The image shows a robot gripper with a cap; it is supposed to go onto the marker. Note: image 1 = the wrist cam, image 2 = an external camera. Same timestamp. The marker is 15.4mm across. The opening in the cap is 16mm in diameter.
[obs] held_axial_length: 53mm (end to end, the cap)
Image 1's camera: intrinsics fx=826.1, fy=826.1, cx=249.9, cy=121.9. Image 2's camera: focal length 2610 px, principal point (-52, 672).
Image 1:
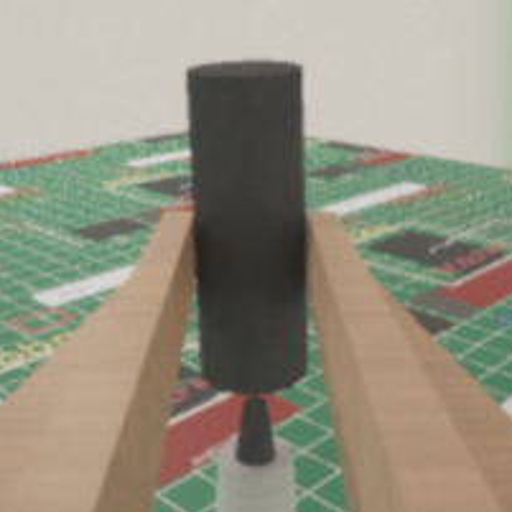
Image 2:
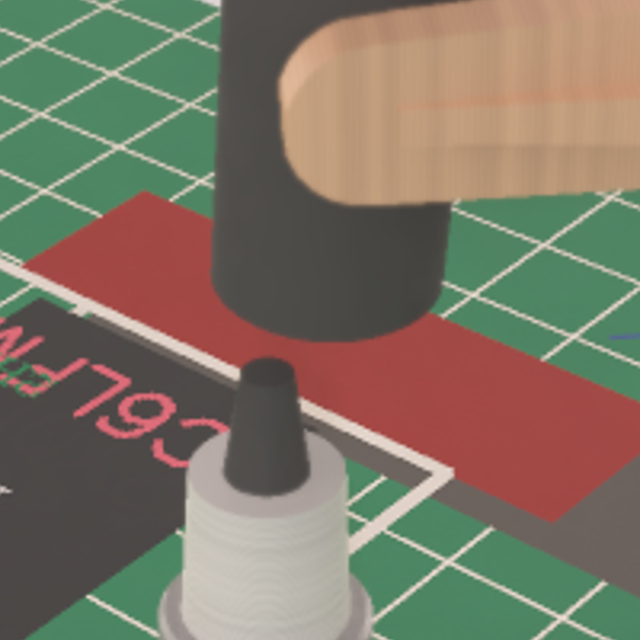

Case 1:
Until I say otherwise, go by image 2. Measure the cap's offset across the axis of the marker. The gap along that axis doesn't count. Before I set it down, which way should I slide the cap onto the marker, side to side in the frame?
Left
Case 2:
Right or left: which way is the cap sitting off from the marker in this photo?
right
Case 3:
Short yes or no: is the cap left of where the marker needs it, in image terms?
No
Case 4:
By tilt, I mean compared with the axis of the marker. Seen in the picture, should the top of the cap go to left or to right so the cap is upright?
left
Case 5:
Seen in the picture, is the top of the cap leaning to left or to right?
right
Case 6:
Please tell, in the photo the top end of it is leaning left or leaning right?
right
